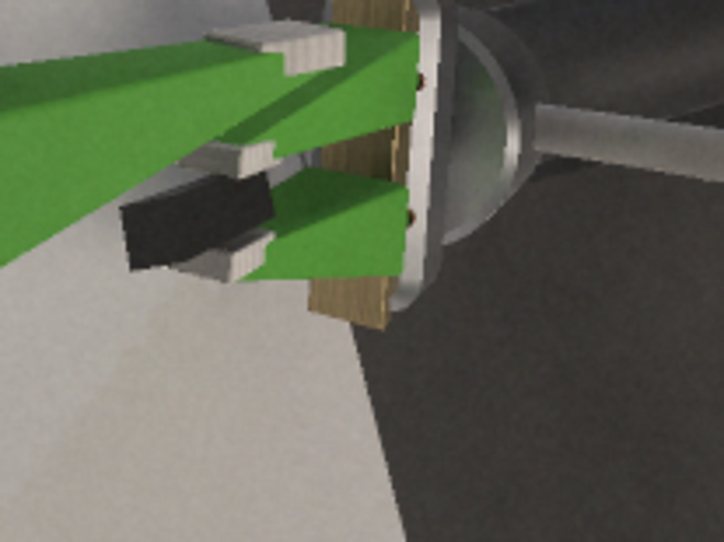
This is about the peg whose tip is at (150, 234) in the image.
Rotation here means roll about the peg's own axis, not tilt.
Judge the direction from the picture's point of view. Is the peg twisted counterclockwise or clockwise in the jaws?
counterclockwise
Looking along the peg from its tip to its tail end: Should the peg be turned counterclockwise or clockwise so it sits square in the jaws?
clockwise
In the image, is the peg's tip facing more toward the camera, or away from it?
toward
